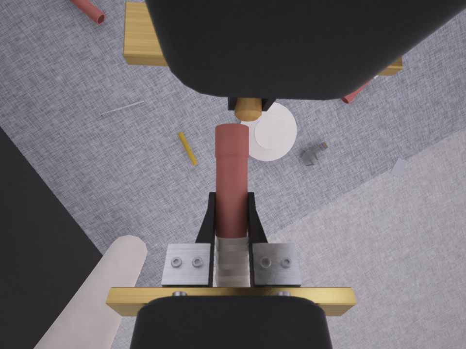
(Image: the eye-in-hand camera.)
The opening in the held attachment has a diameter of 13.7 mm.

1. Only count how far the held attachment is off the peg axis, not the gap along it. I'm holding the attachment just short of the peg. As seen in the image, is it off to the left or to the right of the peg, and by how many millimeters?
To the left, 8.0 mm
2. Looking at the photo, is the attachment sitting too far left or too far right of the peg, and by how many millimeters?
Too far left, 8.0 mm
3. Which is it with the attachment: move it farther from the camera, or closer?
Move it closer to the camera, 6.3 mm.
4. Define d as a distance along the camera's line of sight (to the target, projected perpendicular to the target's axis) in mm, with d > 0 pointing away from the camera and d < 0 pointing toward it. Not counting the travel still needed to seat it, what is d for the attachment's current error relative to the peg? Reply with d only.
6.3
